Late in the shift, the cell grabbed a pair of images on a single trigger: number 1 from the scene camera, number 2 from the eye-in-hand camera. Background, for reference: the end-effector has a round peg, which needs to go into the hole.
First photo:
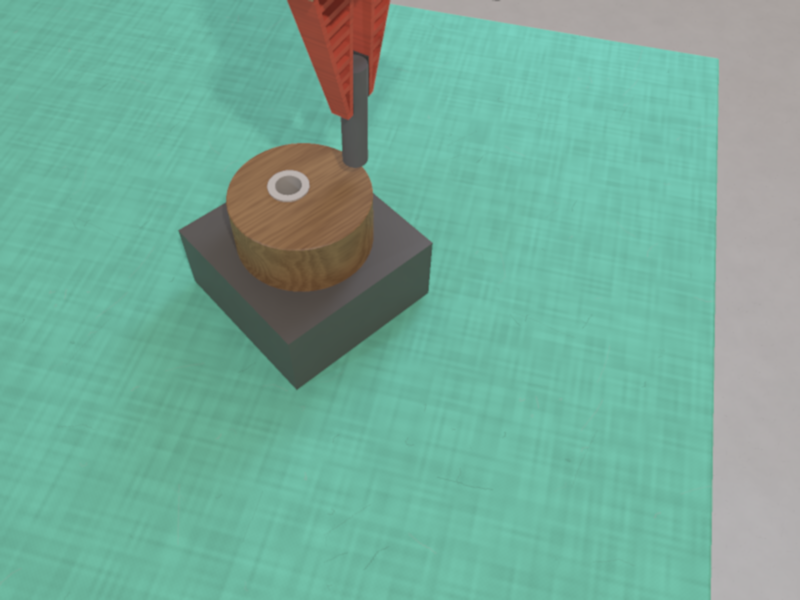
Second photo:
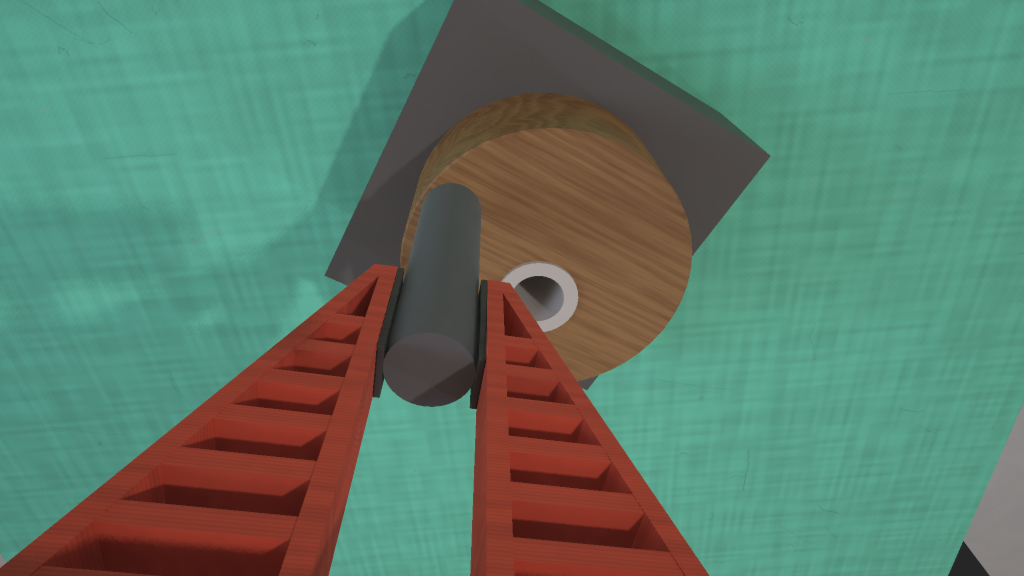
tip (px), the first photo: [355, 158]
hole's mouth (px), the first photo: [288, 185]
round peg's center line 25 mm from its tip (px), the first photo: [354, 124]
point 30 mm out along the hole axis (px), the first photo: [282, 145]
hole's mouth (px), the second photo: [537, 299]
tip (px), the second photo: [451, 211]
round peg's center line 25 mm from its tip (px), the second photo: [445, 257]
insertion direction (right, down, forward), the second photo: [-0.03, -0.51, 0.86]
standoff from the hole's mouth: 10.6 mm
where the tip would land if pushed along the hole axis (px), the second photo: [454, 194]
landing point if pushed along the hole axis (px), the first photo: [355, 172]

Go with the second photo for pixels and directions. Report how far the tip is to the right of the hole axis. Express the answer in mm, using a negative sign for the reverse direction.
-22.2

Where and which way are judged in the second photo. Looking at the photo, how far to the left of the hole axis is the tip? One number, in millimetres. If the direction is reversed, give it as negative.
22.2

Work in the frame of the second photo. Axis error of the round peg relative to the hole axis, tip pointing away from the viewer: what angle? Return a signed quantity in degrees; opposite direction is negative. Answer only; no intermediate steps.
0.6

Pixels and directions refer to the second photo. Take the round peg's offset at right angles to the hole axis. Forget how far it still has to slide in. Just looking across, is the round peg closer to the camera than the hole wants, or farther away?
closer

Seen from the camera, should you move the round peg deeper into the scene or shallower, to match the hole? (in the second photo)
Deeper

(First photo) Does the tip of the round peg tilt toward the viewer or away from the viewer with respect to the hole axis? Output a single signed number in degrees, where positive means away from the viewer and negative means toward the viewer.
0.3

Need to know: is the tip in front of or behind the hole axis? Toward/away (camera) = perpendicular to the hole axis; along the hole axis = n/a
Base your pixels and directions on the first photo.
behind
